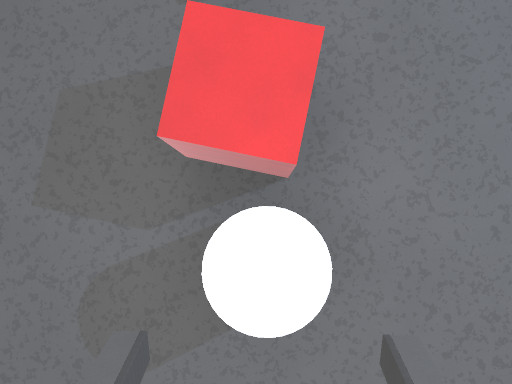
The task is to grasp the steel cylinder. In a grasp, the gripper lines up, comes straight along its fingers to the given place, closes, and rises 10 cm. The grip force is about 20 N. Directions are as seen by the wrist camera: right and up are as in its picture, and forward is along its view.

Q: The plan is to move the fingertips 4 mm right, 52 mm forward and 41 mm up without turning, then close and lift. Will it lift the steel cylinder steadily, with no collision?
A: No.

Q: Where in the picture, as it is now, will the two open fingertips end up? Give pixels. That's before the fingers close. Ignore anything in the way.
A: (194, 196) and (348, 197)

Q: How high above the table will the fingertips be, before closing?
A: 37 mm
